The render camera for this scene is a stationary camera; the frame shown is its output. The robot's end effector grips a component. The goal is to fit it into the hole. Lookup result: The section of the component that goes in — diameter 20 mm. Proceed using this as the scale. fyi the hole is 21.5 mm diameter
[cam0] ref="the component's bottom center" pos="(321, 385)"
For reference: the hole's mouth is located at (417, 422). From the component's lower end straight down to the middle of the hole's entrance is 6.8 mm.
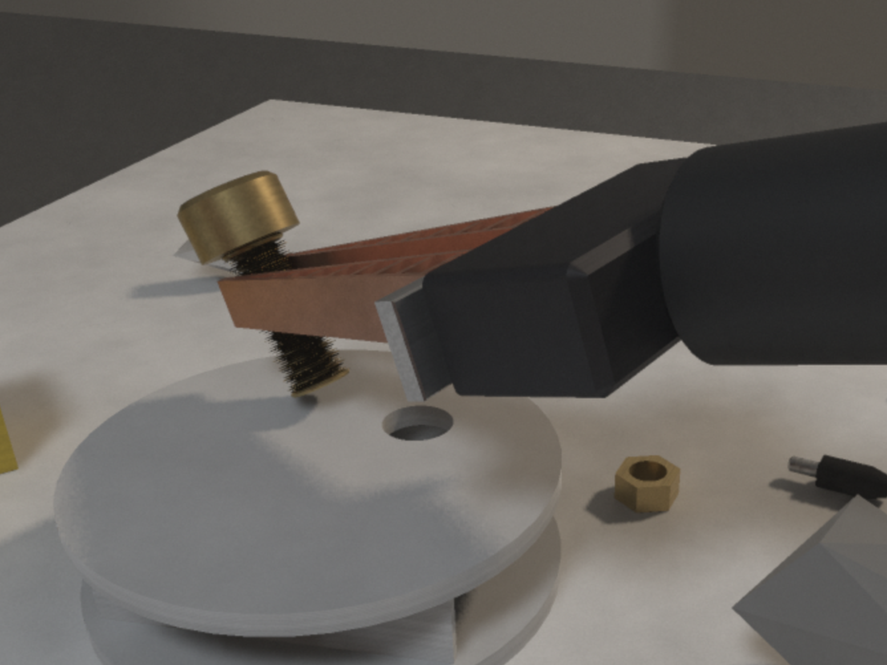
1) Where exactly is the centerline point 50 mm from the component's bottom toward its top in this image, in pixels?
(245, 231)
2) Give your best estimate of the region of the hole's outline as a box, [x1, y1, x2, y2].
[381, 405, 453, 440]
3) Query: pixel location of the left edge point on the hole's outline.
(381, 425)
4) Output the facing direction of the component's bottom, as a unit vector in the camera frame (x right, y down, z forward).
[0.39, 0.89, 0.25]
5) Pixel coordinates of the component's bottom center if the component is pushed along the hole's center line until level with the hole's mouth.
(323, 404)
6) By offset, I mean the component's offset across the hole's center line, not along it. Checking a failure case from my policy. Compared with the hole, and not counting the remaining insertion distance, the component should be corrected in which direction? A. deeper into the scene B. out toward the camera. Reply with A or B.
B
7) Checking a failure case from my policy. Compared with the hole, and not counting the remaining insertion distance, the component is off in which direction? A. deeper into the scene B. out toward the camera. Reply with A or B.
A
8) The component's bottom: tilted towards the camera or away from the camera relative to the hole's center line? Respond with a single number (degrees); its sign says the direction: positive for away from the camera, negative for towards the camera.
-22
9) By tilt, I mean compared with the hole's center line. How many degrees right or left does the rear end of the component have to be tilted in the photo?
20° right.
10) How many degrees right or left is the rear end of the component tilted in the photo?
20° left.
